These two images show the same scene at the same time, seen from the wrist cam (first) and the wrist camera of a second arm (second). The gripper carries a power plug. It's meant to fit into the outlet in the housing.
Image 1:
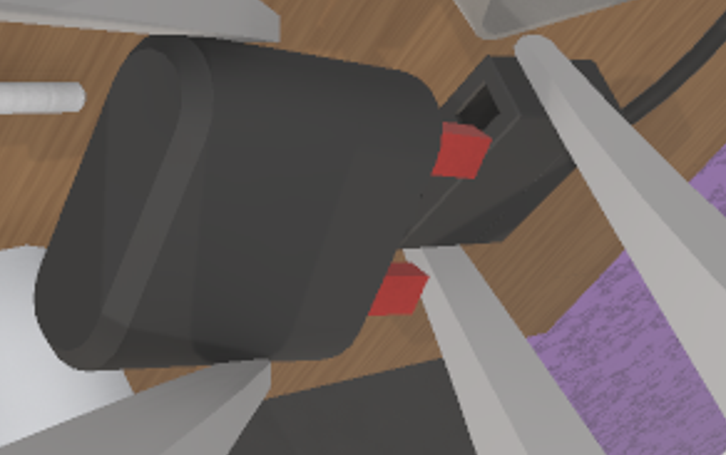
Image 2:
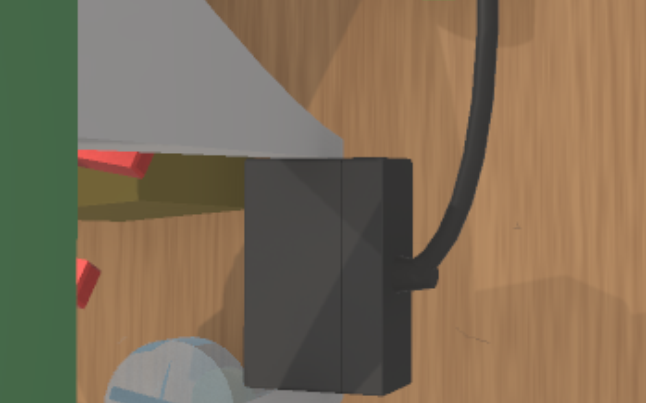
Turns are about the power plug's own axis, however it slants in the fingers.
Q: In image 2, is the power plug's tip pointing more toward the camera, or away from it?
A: toward

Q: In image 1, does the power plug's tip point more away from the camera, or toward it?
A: away

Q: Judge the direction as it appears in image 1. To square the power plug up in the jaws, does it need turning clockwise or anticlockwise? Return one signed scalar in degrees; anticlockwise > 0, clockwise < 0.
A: 25

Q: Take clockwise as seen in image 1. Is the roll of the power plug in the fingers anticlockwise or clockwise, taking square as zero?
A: clockwise

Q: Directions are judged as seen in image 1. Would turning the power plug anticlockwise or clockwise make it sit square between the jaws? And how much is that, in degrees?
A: anticlockwise, 25 deg

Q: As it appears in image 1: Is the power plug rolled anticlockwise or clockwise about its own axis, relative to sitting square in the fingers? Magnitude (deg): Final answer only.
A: clockwise, 25 deg
